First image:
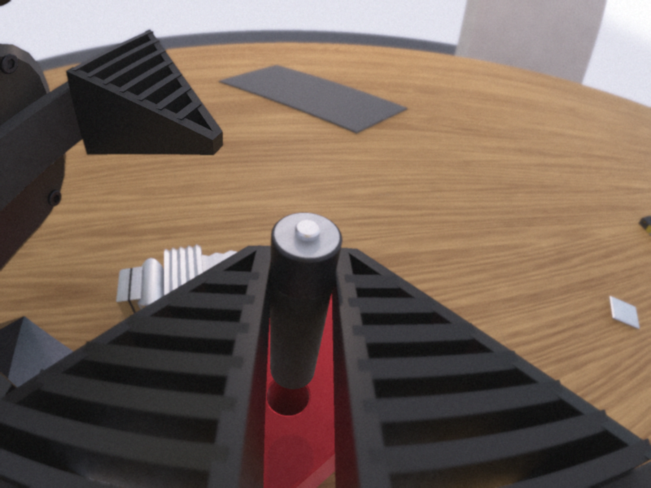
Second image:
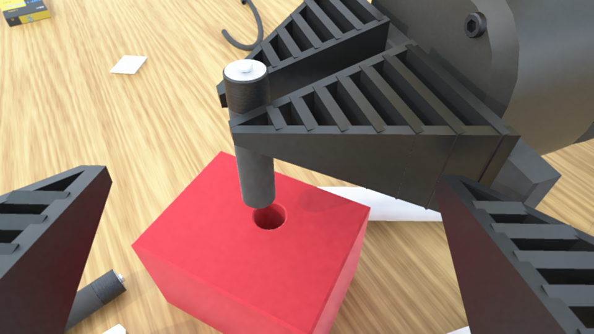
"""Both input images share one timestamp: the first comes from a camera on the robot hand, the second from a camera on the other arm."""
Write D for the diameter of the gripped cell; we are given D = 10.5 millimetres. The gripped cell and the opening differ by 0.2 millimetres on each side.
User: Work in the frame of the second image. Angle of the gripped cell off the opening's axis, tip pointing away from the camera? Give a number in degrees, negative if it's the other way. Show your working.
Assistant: Tip at [259, 196]
30 mm back along its center line: [250, 119]
If it were straight, that would be at [249, 121]
The difference has a component of 2.7 px farther from the camera
At about 2.47 px/mm, that's 2.7 / 2.47 = 1.1 mm
Its top leans asin(1.1 / 30) = 2° that way, so its tip points closer to the camera
Final answer: -2
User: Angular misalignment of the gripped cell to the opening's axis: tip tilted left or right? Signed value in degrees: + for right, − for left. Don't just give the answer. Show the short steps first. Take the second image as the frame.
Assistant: Tip at [259, 196]
30 mm back along its center line: [250, 119]
If it were straight, that would be at [249, 121]
The difference has a component of 2.0 px right
At about 3.95 px/mm, that's 2.0 / 3.95 = 0.5 mm
Its top leans asin(0.5 / 30) = 1° that way, so its tip points left
Final answer: -1
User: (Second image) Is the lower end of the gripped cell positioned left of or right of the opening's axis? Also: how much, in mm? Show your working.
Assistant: Tip at [259, 196], opening at [269, 215]
Gap along the axis ≈ 9.9 mm
Pushed straight in, it lands at [261, 215]
Its miss has a component of 8.1 px left
Scale that way ≈ 3.01 px/mm
Offset = 8.1 / 3.01 = 2.7 mm
Final answer: 2.7 mm left
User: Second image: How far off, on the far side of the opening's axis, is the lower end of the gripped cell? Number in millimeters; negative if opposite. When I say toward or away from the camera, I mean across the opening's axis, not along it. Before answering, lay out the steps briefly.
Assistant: The second image: tip at [259, 196], opening at [269, 215]
The first image: tip at [292, 369], opening at [287, 395]
Let g be the gap along the axis, d the offset away from the second image's camera, and s the offset to the right in the second image
s ≈ -2.7 mm
In the second image it looks 6.3 mm out along the axis: 0.59 g + 0.81 d + 0.02 s = 6.3
In the first image it looks 1.1 mm across the axis (right is positive): 0.98 d - 0.21 s = 1.1
Solving: g = 10.0 mm, d = 0.5 mm
Final answer: 0.5
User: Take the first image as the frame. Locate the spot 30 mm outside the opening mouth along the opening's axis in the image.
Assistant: [288, 333]
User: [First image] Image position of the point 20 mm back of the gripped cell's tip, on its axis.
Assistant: [297, 324]
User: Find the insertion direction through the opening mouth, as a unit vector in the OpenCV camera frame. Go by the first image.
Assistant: [-0.08, 0.73, 0.68]
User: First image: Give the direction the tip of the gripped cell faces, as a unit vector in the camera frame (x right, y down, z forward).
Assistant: [-0.12, 0.71, 0.69]
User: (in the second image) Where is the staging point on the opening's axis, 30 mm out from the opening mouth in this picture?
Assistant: [262, 150]
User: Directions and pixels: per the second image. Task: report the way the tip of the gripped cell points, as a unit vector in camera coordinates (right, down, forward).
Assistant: [-0.01, 0.72, 0.70]
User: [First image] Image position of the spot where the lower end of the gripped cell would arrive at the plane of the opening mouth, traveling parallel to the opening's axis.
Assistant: [292, 387]
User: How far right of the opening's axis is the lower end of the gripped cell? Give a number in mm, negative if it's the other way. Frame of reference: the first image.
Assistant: 1.0
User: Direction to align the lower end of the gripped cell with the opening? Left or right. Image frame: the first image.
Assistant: Left
